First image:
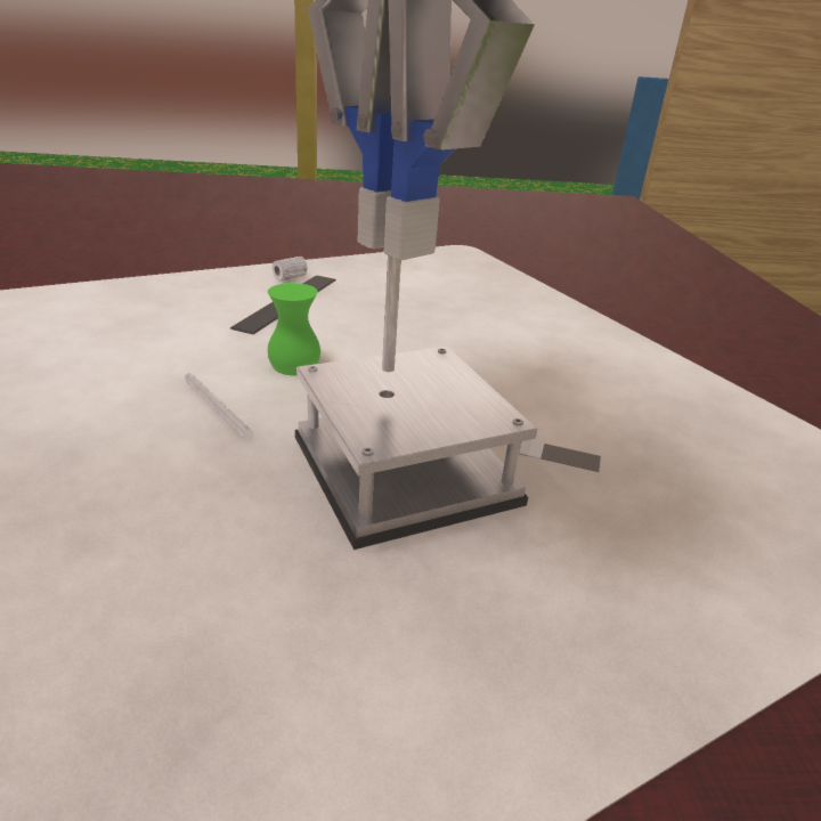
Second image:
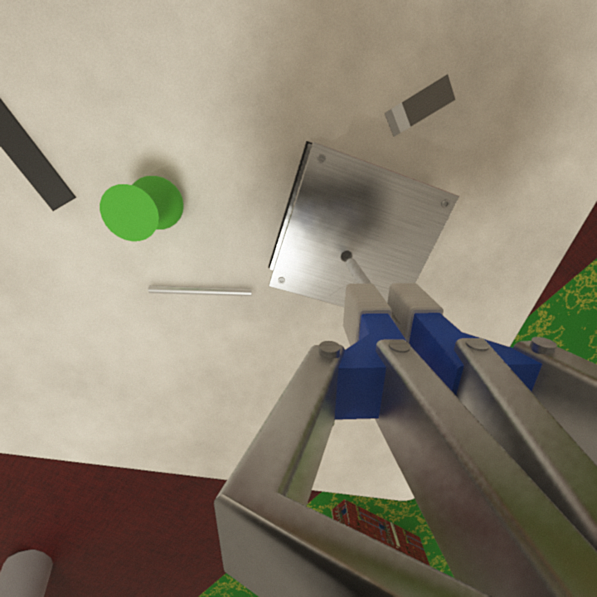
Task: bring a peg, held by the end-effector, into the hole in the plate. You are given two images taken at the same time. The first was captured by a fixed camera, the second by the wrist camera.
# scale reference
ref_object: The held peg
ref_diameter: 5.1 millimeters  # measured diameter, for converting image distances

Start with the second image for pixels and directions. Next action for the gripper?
It's lined up and straight, so slide it straight in.
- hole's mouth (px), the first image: [386, 394]
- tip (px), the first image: [388, 369]
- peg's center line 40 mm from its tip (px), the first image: [393, 272]
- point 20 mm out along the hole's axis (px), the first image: [389, 349]
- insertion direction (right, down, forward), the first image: [-0.06, 0.86, 0.50]
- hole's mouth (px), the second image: [346, 256]
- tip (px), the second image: [351, 263]
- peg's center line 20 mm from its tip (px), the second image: [360, 277]
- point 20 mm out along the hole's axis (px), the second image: [354, 269]
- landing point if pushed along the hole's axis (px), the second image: [346, 256]
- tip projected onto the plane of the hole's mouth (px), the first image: [386, 394]
